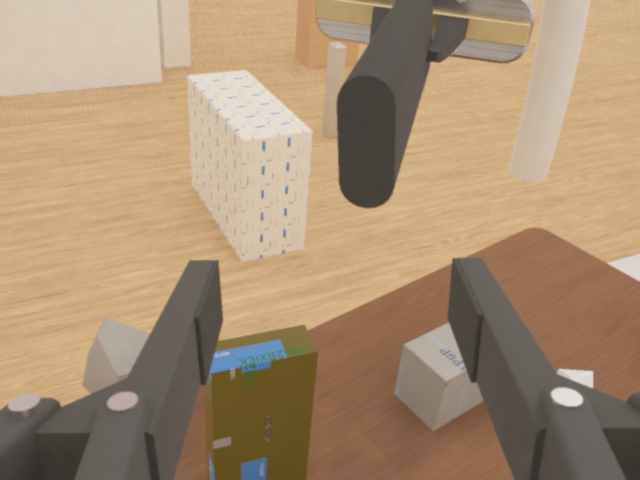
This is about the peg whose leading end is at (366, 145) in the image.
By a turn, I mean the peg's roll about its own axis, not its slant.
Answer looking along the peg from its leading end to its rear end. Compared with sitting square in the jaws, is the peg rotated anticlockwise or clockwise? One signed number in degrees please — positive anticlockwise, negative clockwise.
7

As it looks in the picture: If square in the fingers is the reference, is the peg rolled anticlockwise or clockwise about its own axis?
Anticlockwise

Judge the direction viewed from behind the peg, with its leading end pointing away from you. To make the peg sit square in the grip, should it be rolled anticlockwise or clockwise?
Anticlockwise
